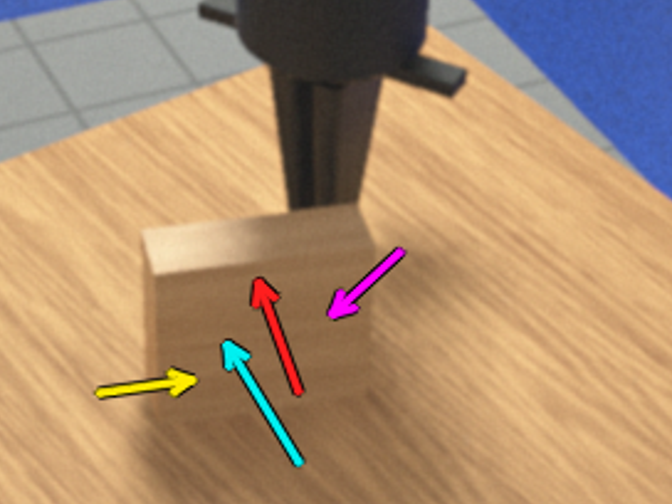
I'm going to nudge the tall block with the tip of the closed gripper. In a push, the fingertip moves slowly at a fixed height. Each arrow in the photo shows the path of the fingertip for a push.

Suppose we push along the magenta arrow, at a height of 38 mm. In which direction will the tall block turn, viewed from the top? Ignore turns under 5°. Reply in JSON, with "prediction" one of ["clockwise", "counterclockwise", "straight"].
{"prediction": "clockwise"}
